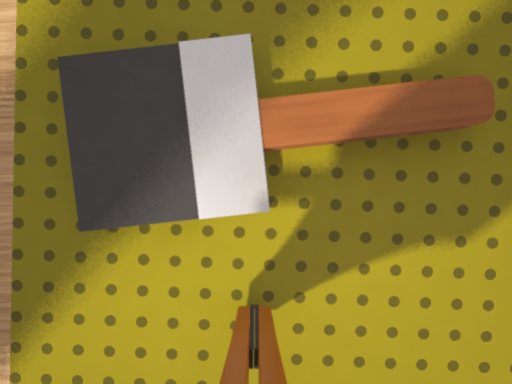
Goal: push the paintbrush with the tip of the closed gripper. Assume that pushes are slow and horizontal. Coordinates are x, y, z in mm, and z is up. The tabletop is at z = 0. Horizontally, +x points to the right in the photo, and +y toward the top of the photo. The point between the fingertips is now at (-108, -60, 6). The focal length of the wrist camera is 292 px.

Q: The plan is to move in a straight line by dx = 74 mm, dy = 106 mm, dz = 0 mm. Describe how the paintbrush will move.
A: It slides, and turns counterclockwise by about 20° (seen from above).
